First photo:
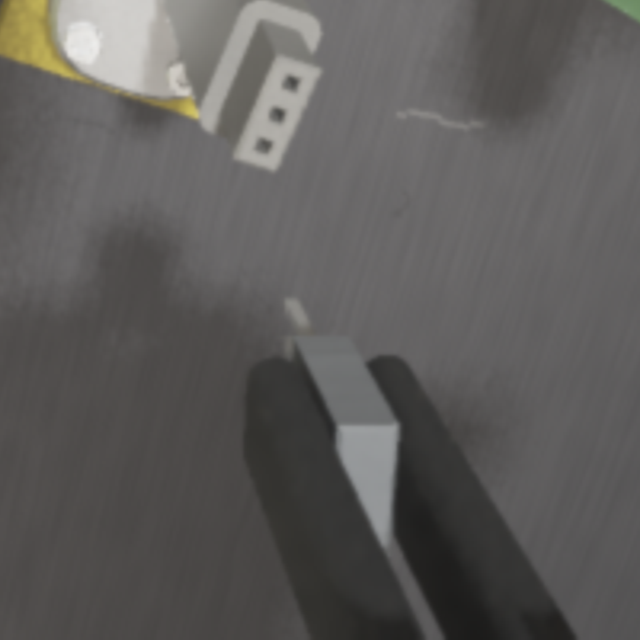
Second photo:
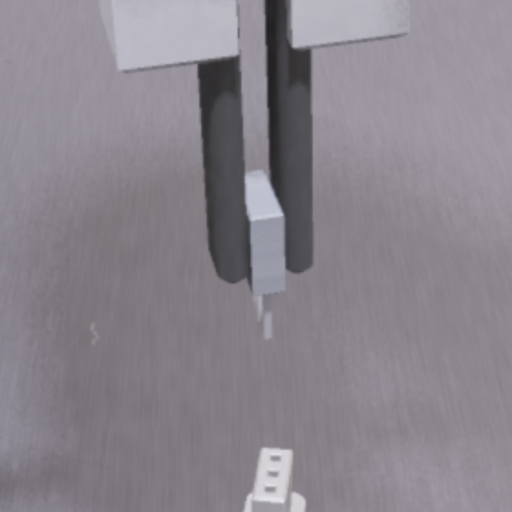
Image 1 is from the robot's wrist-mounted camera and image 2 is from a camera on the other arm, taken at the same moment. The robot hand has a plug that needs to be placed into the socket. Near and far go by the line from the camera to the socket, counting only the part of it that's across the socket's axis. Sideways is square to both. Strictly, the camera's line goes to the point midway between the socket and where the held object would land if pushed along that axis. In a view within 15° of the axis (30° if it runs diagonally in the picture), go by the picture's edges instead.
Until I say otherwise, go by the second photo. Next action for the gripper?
Tilt the plug's rear end 2° right and 5° away from the camera, pivoting on its tip. Roll it 19° clockwise, as seen from its rear end. Shift the plug 1.8 mm right and 13.7 mm towards the camera. Then guide it straight in.
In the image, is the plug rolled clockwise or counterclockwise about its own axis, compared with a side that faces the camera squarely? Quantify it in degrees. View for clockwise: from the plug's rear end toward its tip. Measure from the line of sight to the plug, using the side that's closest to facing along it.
counterclockwise, 11°
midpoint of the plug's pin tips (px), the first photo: (288, 340)
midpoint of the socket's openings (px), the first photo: (277, 116)
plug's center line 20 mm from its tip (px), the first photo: (358, 485)
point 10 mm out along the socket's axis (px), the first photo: (298, 165)
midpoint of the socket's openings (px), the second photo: (272, 472)
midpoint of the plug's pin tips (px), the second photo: (262, 321)
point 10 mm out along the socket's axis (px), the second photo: (273, 415)
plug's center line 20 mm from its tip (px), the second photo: (257, 202)
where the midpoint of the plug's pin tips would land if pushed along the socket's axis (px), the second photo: (261, 414)
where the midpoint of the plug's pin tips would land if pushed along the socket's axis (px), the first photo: (255, 242)
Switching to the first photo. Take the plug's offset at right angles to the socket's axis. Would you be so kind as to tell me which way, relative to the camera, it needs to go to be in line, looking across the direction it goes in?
Toward the camera
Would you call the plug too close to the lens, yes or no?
No
